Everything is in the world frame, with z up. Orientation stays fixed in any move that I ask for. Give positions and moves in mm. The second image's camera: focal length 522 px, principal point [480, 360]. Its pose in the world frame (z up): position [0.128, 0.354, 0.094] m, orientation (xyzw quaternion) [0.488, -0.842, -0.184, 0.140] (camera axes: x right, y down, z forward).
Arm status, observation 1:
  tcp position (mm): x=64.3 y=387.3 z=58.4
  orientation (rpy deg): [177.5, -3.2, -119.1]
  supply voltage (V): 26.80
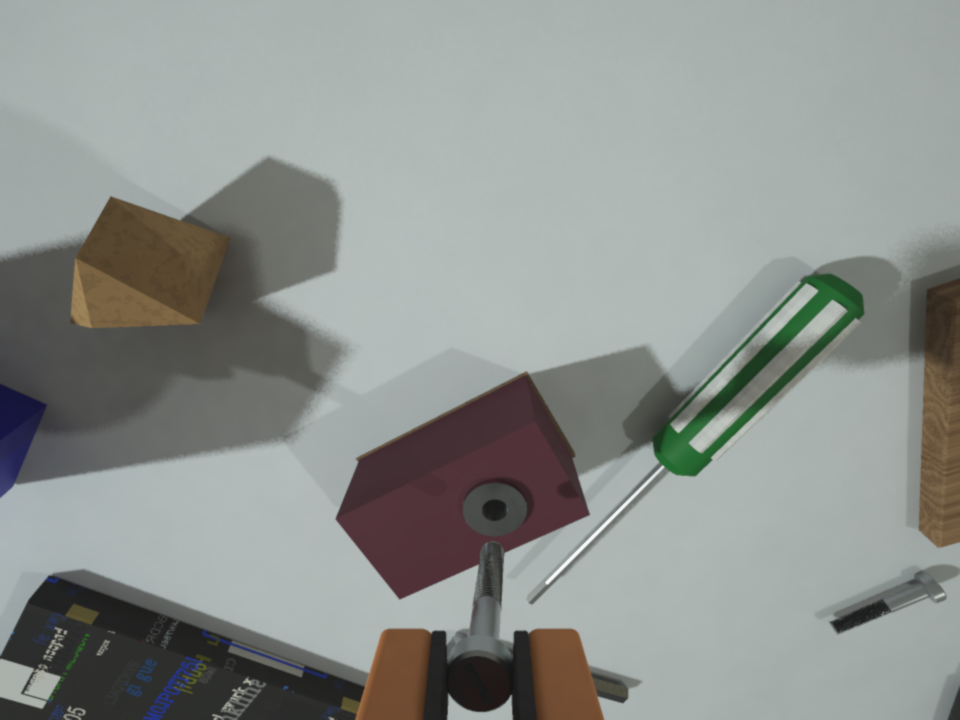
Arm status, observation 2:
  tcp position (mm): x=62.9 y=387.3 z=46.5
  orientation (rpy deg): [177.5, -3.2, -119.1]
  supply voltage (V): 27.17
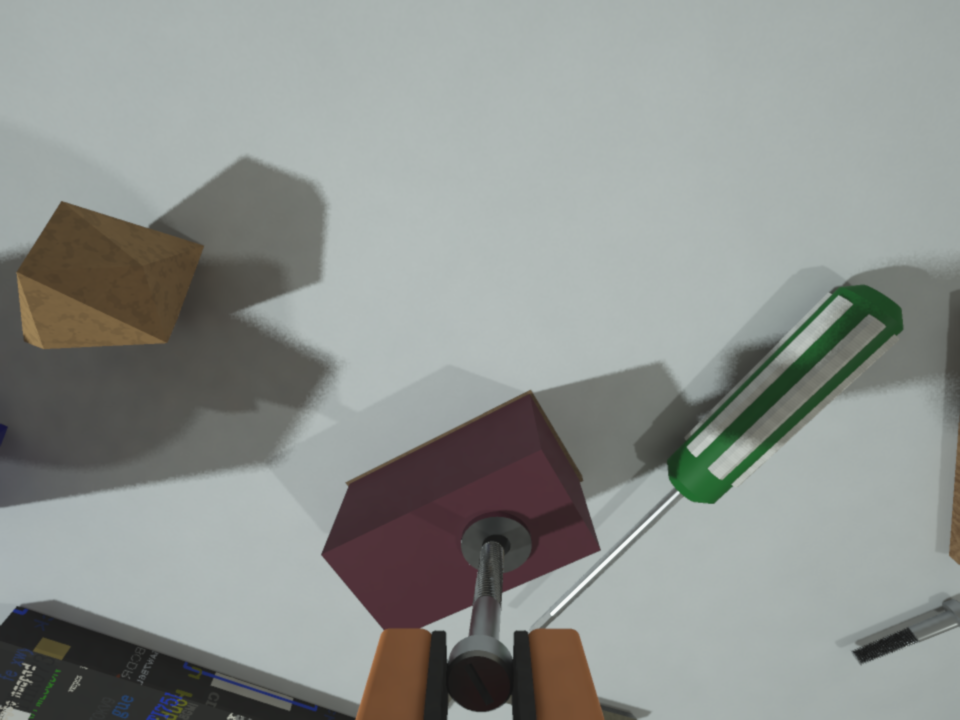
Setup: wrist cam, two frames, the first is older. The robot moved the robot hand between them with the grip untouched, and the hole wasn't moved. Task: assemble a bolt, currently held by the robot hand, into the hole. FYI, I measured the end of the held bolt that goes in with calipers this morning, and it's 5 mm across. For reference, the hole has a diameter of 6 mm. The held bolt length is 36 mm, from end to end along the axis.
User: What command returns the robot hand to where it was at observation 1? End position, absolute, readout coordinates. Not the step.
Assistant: x=64.3 y=387.3 z=58.4
